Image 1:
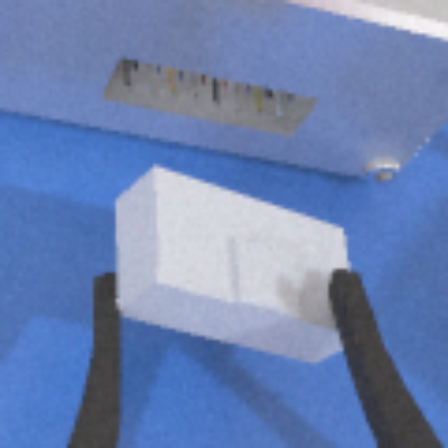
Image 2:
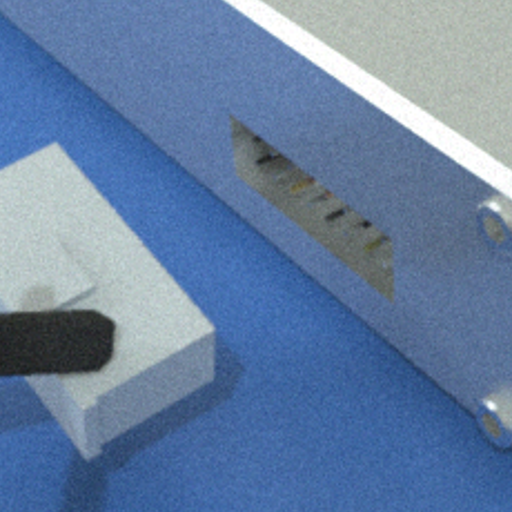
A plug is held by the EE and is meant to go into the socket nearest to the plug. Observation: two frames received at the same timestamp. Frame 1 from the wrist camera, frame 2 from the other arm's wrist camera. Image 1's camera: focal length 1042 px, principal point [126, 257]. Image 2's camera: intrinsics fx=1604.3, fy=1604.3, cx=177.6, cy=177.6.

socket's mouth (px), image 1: [210, 99]
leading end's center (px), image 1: [232, 213]
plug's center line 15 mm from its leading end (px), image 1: [239, 298]
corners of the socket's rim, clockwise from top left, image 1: [120, 57], [320, 99], [291, 136], [100, 99]
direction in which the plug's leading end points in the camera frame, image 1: [-0.02, -0.88, 0.48]
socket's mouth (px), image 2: [308, 204]
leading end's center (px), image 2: [134, 256]
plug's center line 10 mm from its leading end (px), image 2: [68, 292]
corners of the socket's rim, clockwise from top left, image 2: [229, 112], [392, 239], [394, 305], [236, 174]
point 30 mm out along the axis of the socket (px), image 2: [123, 298]
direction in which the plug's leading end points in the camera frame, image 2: [0.82, -0.43, 0.37]
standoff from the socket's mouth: 27.4 mm
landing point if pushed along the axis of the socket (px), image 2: [304, 171]
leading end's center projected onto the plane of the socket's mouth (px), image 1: [221, 78]
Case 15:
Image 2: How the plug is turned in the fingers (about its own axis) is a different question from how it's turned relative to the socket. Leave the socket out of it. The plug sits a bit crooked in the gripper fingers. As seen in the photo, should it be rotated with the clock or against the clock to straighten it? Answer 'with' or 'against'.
against
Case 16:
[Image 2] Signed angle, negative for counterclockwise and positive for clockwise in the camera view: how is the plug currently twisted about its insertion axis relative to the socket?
13°
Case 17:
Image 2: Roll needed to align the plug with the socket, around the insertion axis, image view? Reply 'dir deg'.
ccw 13
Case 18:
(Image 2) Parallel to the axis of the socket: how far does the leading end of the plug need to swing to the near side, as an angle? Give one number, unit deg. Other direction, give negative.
-1
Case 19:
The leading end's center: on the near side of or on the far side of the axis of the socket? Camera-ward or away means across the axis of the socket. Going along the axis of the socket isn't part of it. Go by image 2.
near side
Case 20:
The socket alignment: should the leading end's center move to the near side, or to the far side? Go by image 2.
far side
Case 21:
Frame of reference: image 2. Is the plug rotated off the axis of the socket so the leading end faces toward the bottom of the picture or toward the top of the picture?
up
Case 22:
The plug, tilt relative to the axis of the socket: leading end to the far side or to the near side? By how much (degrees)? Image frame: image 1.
near side, 2°
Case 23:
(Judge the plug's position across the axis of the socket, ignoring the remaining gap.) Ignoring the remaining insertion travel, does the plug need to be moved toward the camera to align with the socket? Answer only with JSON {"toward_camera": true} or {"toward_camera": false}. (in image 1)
{"toward_camera": false}
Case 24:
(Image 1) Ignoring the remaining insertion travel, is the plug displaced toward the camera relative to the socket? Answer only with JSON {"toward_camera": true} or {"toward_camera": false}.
{"toward_camera": true}
